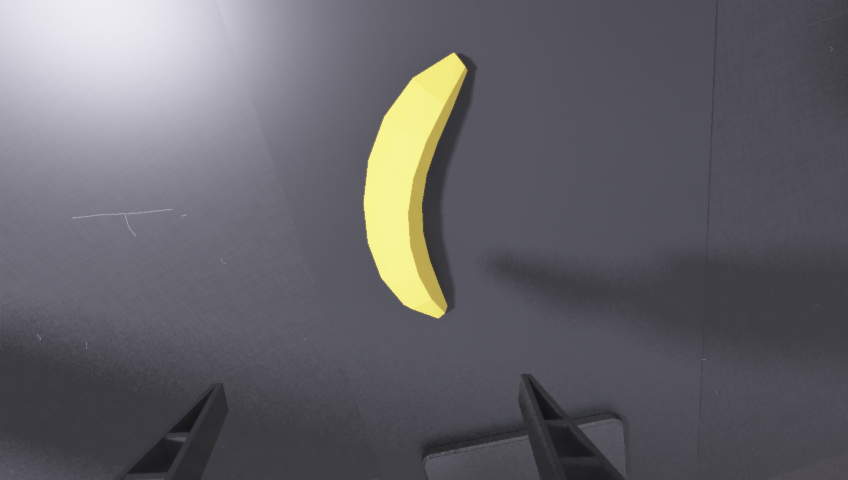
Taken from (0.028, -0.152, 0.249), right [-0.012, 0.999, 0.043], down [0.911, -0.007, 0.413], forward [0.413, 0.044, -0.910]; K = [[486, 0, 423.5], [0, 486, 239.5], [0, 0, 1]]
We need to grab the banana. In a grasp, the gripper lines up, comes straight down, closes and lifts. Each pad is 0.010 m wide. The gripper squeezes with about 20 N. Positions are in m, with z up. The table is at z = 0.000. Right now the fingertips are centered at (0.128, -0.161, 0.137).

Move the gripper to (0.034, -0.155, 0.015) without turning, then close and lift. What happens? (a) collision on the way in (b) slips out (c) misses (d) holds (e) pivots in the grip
c

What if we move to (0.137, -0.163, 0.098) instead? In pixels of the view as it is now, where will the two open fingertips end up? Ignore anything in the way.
(258, 342) and (488, 335)

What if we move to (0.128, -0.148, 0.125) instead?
(278, 370) and (550, 362)

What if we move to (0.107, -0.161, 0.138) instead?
(211, 343) and (527, 334)

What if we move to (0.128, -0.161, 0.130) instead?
(232, 382) and (514, 373)

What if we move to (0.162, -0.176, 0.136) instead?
(195, 479) and (463, 469)

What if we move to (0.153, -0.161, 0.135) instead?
(240, 455) and (510, 445)

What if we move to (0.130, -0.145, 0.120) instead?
(291, 364) and (553, 356)
